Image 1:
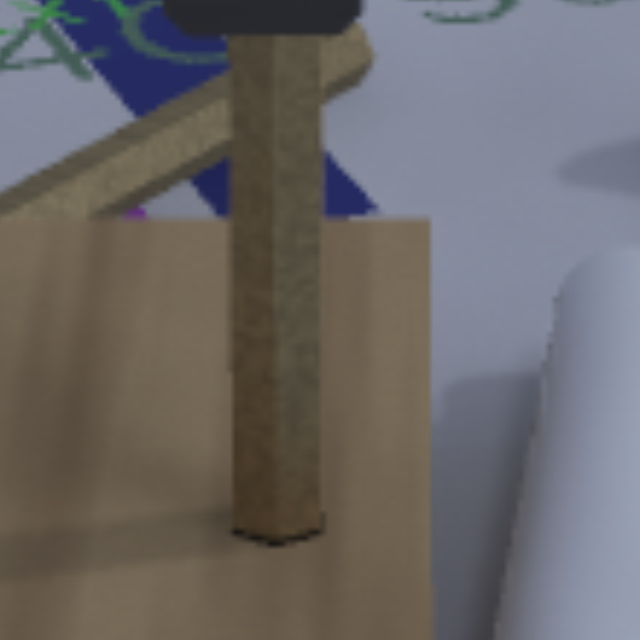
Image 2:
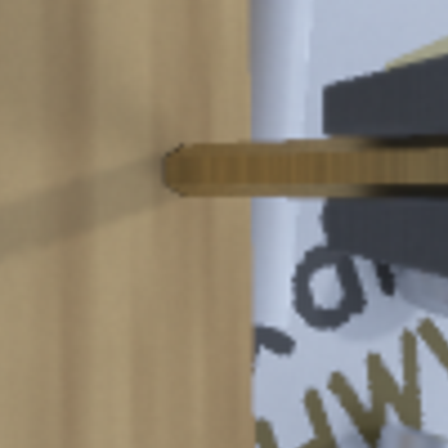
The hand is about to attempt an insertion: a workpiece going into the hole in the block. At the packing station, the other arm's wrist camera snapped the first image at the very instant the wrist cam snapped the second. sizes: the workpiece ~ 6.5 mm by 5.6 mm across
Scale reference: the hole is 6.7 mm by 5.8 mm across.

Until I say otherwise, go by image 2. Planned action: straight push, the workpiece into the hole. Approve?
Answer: Yes. It's lined up and straight, so push it straight in.
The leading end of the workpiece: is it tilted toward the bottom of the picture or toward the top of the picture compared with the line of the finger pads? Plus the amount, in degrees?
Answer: 0°
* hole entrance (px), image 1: (276, 523)
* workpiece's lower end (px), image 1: (277, 521)
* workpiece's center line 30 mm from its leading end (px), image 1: (275, 91)
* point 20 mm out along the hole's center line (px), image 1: (275, 242)
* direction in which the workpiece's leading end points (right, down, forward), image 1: [0.05, 0.87, 0.50]
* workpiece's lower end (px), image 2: (184, 170)
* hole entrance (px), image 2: (183, 170)
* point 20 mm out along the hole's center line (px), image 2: (273, 169)
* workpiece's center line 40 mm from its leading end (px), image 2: (385, 167)
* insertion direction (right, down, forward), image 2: [-0.63, 0.00, 0.77]
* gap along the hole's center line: 0.2 mm
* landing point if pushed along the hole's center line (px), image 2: (183, 170)
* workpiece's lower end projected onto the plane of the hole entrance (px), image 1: (277, 523)
